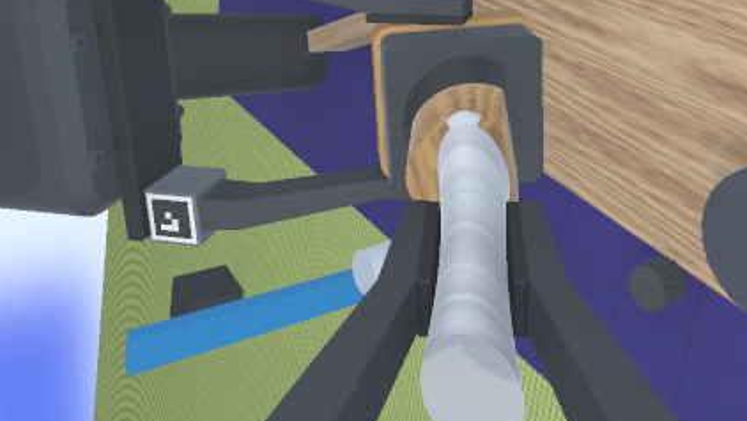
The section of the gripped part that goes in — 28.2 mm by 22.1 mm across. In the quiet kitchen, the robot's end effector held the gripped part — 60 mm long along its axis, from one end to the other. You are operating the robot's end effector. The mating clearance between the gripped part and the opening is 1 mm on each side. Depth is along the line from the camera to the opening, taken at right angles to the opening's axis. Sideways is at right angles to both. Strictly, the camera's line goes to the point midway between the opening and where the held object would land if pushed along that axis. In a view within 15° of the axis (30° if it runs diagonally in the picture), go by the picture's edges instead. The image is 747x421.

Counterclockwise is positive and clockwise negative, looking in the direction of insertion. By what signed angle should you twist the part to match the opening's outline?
-9°
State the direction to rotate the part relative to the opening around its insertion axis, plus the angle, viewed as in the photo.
clockwise, 9°
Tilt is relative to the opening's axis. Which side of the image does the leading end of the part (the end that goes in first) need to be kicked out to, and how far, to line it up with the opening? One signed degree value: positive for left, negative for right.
19°
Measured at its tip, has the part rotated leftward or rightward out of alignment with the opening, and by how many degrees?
Rightward, 19°
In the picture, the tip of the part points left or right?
right
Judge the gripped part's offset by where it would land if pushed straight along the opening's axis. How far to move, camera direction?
3 mm away from the camera.
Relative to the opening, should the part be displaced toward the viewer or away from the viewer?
Away from the viewer
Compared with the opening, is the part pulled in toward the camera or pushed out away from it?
Pulled in
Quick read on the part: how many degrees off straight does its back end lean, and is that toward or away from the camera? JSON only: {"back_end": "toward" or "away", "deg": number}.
{"back_end": "away", "deg": 11}
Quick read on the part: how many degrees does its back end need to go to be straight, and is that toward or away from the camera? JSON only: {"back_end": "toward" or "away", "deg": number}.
{"back_end": "toward", "deg": 11}
